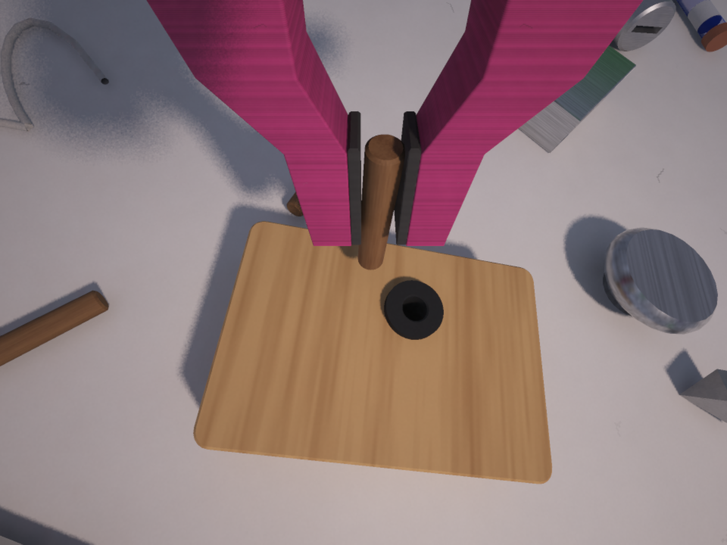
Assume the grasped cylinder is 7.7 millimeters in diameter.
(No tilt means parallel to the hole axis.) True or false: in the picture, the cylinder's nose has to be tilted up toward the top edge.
True
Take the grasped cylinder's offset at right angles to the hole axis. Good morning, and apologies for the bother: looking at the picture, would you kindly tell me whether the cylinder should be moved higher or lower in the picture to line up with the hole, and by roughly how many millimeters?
Lower, by 13 mm
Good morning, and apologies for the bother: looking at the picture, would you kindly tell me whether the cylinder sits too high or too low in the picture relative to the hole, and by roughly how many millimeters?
Too high, by 13 mm
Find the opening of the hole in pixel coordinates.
(415, 308)
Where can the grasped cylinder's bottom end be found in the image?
(370, 259)
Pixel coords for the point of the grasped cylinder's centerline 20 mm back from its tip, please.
(375, 222)
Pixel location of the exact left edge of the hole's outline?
(402, 307)
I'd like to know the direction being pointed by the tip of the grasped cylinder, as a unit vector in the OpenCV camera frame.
[-0.04, 0.42, 0.91]
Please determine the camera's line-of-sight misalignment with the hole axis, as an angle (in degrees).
25
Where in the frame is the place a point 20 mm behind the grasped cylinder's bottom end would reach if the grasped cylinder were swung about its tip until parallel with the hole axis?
(385, 225)
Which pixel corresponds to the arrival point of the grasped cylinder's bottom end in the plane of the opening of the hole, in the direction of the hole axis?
(367, 265)
